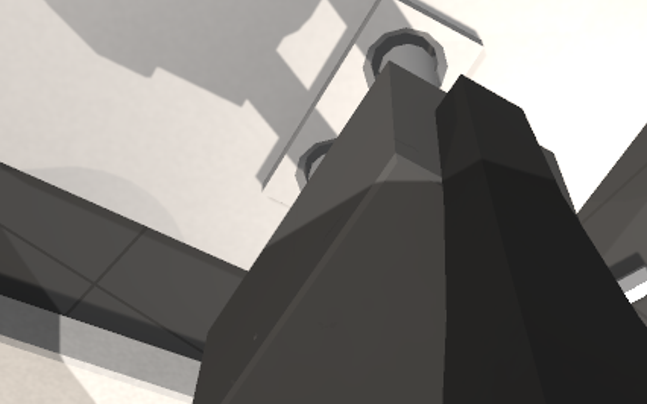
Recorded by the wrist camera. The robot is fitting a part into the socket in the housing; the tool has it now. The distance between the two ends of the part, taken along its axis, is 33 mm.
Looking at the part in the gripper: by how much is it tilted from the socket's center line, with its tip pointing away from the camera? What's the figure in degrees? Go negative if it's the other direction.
1.5
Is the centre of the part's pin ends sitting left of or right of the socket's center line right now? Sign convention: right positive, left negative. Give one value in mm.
0
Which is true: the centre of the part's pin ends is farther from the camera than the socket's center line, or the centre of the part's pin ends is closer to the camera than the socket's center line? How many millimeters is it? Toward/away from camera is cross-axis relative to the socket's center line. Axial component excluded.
0 mm
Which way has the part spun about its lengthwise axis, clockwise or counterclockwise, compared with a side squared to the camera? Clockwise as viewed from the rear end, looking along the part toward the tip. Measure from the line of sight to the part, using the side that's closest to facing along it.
clockwise
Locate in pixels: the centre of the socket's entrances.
(369, 122)
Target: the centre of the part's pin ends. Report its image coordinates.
(370, 124)
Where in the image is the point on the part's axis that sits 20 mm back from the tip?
(373, 250)
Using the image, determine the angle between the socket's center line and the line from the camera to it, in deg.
27.2
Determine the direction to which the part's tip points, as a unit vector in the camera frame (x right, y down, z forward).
[0.00, -0.41, 0.91]
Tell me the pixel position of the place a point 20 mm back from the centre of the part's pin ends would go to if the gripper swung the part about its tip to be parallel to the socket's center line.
(387, 255)
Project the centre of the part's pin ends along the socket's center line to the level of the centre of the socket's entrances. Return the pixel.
(370, 122)
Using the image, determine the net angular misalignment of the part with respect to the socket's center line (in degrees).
3.0
